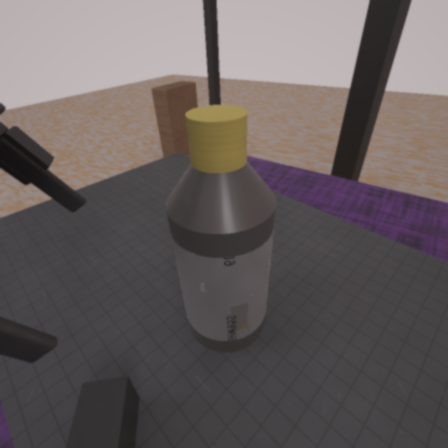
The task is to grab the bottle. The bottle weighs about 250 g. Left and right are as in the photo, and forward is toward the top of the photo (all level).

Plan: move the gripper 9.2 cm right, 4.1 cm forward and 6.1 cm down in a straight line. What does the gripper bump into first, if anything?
The bottle
